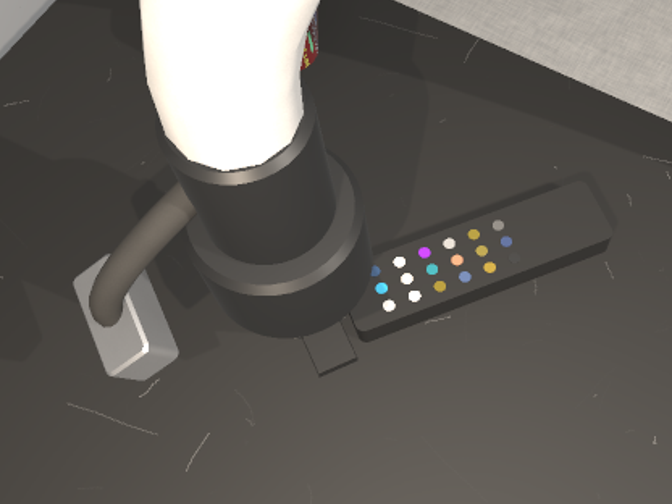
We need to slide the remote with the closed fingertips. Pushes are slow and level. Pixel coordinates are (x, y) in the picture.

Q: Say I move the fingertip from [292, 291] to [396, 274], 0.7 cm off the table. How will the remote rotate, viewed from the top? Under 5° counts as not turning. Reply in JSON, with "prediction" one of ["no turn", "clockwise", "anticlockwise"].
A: {"prediction": "no turn"}

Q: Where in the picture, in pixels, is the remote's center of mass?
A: [475, 260]

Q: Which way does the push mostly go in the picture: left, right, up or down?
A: right
